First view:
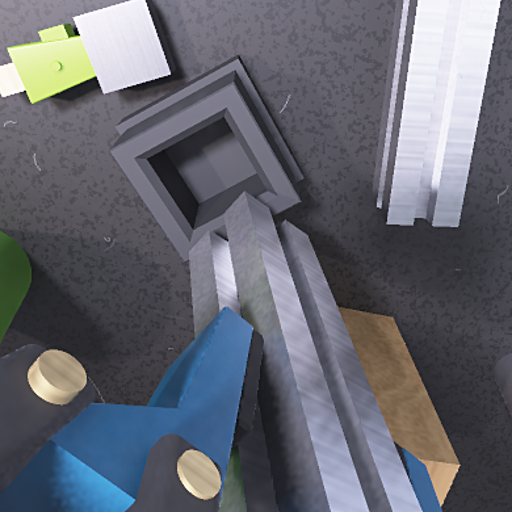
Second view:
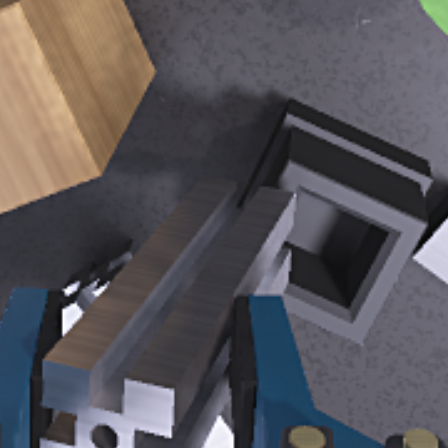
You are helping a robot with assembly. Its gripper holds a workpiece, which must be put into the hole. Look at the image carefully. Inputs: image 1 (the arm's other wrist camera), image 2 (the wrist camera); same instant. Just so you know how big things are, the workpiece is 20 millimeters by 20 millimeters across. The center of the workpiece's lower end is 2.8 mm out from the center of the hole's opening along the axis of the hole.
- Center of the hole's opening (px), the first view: [207, 177]
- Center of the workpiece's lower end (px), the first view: [249, 243]
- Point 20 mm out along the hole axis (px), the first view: [201, 208]
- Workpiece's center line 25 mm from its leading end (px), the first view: [265, 311]
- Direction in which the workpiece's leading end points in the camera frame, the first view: [-0.21, -0.47, 0.86]
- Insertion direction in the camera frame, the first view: [-0.09, -0.34, 0.93]
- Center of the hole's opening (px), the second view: [325, 255]
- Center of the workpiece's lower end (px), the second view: [245, 228]
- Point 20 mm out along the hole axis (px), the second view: [324, 303]
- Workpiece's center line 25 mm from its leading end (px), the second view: [210, 280]
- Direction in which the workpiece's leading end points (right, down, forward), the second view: [0.28, -0.17, 0.94]
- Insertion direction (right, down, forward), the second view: [0.10, -0.22, 0.97]
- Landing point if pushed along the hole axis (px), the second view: [246, 222]
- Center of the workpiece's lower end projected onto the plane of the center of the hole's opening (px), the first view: [249, 238]
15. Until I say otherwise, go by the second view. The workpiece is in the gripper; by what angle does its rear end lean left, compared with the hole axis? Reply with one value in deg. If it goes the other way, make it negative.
+11
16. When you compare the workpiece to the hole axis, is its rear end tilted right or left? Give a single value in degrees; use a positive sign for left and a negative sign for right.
+11
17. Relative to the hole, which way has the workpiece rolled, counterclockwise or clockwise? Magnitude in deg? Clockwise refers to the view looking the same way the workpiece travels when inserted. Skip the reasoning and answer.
21° counterclockwise
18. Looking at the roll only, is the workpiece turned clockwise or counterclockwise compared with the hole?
Counterclockwise
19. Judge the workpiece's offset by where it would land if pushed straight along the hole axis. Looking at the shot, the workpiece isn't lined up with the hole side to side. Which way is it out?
Left
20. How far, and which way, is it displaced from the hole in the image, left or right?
17.3 mm left
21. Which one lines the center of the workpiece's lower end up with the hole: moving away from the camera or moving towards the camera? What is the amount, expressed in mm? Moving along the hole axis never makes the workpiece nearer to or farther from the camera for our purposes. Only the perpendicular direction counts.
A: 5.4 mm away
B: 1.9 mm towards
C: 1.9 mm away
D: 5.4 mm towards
A
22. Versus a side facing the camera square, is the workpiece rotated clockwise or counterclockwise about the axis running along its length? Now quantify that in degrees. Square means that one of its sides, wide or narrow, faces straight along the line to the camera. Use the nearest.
27° counterclockwise
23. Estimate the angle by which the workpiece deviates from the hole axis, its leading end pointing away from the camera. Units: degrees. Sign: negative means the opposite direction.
+2
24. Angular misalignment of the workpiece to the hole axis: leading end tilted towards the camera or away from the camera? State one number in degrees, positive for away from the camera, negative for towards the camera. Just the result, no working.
+2
